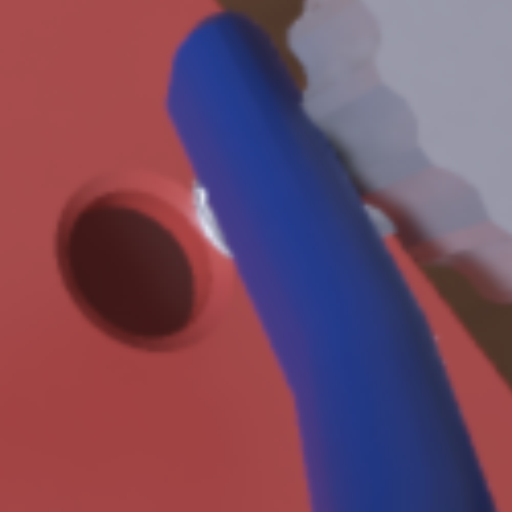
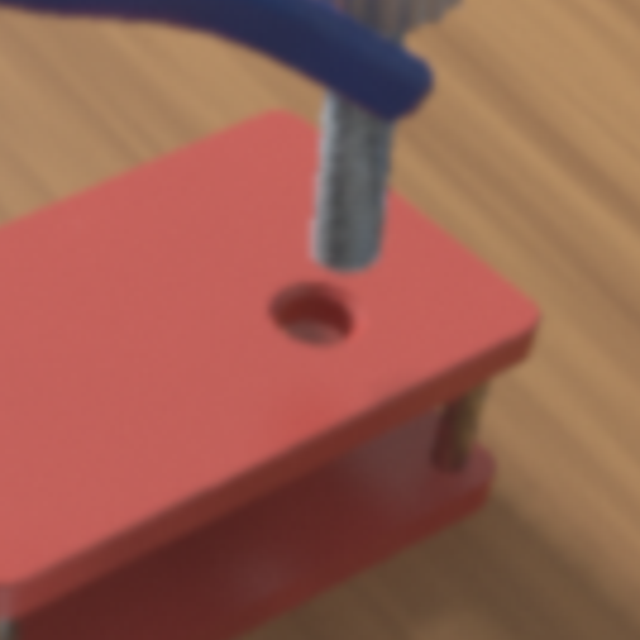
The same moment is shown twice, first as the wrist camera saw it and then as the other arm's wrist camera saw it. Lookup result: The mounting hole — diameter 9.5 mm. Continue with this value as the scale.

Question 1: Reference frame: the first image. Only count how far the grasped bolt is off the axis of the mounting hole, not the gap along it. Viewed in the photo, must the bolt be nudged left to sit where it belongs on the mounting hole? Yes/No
Yes

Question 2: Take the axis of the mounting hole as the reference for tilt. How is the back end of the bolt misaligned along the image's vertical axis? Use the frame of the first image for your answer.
Tilted down

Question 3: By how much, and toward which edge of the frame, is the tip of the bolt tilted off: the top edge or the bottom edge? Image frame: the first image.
6° toward the top edge
